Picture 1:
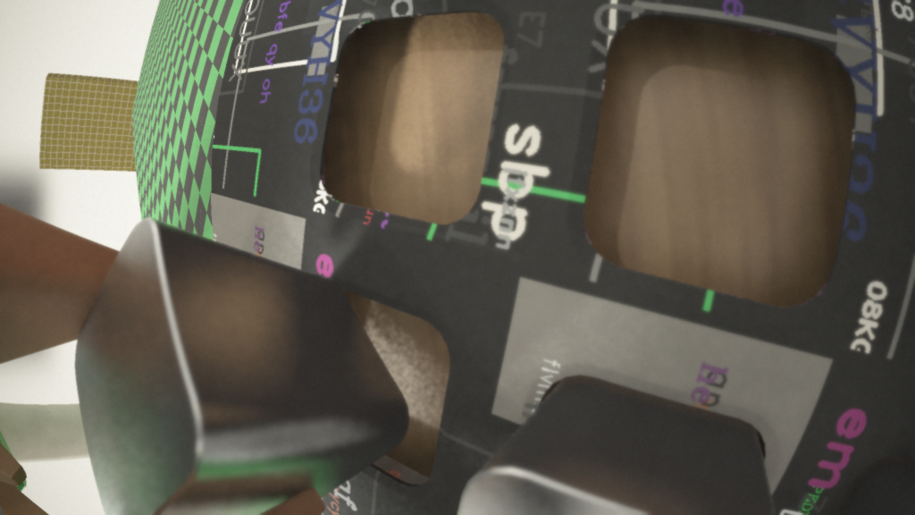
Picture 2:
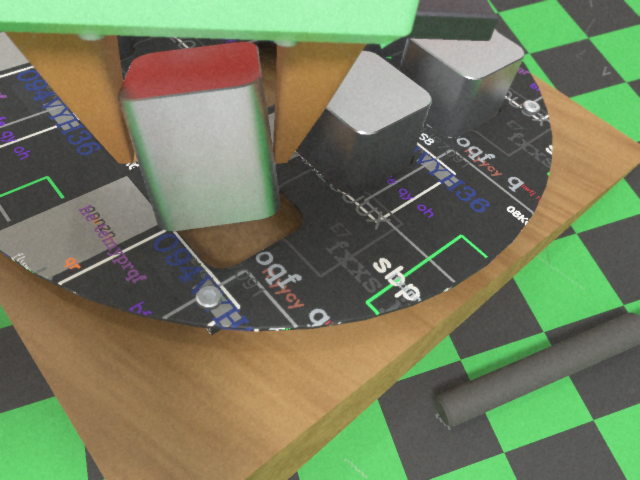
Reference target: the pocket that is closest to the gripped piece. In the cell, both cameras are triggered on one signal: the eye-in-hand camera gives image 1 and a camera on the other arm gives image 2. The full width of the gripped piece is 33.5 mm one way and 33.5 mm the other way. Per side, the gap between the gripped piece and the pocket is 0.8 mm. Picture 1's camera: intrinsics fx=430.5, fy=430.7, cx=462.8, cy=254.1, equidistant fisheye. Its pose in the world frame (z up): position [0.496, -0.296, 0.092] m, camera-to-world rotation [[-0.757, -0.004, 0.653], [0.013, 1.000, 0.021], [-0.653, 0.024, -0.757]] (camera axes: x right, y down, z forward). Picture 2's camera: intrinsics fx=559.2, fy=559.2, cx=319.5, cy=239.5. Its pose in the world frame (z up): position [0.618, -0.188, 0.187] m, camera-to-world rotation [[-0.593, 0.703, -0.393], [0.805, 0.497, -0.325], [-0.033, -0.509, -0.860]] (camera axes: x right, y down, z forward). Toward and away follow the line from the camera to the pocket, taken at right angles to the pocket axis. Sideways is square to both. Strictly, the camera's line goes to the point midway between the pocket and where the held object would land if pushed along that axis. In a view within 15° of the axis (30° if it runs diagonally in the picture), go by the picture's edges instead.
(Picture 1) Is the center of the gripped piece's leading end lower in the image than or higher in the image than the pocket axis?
Higher
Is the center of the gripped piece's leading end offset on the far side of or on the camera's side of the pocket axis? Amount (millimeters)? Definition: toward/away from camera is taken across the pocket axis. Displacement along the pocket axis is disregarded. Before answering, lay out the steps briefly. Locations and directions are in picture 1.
Picture 1: leading end at (310, 394), pocket at (359, 388)
Picture 2: leading end at (220, 193), pocket at (231, 208)
Let g be the gap along the axis, d the offset away from picture 1's camera, and s the offset downward in picture 1
s ≈ -2.5 mm
In picture 1 it looks 8.8 mm out along the axis: 0.74 g + 0.67 d + 0.01 s = 8.8
In picture 2 it looks 4.2 mm out along the axis: 0.66 g - 0.73 d - 0.19 s = 4.2
Solving: g = 9.1 mm, d = 3.1 mm
=> 3.1 mm to the far side
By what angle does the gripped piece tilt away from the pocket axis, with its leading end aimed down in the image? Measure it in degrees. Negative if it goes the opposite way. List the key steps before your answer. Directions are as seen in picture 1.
Leading end at (310, 394)
30 mm back along its center line: (160, 390)
If it were straight, that would be at (158, 451)
The difference has a component of 54.5 px up in the image
At about 7.48 px/mm, that's 54.5 / 7.48 = 7.3 mm
Its rear end leans asin(7.3 / 30) = 14° that way, so its leading end points down in the image
=> 14
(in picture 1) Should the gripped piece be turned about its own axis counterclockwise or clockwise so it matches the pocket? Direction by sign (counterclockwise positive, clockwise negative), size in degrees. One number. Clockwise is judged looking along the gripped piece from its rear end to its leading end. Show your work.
Across its leading end, its midline runs from (277, 322) to (352, 475)
Matched to the pocket, that would run from (257, 360) to (380, 435)
So it's rolled about 34° clockwise
=> 34
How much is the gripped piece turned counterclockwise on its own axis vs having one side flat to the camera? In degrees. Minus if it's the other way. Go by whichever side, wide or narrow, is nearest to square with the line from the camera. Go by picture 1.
31
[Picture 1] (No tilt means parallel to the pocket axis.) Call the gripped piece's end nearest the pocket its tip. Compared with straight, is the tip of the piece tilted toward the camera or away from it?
The tip is tilted 13° away from the camera.
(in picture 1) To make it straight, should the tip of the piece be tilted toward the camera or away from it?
The tip should be tilted 13° toward the camera.
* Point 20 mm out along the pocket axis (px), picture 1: (276, 424)
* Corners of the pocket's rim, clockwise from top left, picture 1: (304, 275), (453, 332), (424, 500), (298, 423)
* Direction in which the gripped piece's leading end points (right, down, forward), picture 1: [0.39, 0.25, 0.88]
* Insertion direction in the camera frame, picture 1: [0.49, -0.07, 0.87]
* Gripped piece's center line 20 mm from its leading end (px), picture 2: (206, 129)
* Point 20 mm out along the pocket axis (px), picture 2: (231, 160)
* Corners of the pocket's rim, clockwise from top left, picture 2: (149, 196), (244, 152), (312, 219), (215, 274)
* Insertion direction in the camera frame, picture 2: [-0.13, 0.62, 0.78]
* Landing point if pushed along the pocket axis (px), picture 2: (220, 214)
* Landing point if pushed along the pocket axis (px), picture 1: (344, 380)
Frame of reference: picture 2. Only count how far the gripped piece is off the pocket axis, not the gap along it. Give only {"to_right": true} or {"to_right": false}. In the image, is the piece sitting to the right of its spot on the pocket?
{"to_right": false}
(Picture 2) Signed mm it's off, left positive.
3.3 mm
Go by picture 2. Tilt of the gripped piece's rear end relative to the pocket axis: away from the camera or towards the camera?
Away
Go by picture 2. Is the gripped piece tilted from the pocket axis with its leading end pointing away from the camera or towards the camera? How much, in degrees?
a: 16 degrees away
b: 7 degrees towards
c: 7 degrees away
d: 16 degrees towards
d
